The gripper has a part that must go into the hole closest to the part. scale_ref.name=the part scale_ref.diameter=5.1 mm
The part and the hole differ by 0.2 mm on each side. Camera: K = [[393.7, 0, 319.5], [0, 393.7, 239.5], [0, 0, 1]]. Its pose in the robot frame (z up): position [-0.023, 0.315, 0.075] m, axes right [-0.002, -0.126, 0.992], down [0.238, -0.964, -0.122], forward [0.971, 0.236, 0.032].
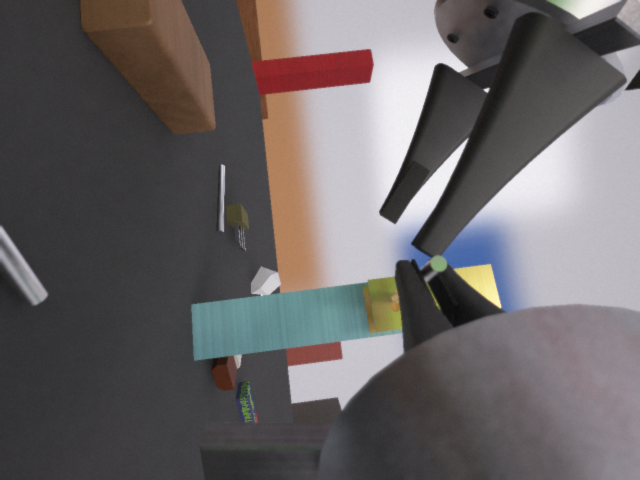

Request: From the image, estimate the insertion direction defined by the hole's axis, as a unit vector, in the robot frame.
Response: [1.00, -0.01, 0.00]
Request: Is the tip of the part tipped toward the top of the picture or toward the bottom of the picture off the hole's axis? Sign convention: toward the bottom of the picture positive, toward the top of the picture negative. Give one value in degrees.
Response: 3
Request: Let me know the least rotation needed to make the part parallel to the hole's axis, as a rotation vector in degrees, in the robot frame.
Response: [0, 0, 3]
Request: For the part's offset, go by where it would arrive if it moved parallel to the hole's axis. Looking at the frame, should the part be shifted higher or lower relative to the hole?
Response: Lower
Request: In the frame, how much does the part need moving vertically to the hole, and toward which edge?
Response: 4 mm, toward the bottom edge
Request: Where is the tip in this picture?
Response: [396, 297]
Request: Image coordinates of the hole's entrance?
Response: [395, 306]
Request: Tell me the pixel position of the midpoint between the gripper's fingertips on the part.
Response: [420, 269]
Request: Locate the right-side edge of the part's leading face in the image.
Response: [402, 297]
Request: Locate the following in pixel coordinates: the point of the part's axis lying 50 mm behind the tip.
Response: [422, 276]
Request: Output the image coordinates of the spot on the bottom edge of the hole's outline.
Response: [395, 312]
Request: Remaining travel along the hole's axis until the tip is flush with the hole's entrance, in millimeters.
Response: Unclear from nearly end-on: roughly 0 to 11 mm. A side view would settle it.
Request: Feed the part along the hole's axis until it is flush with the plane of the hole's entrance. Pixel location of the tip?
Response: [395, 298]
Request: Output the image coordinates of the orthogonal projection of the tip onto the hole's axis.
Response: [396, 305]
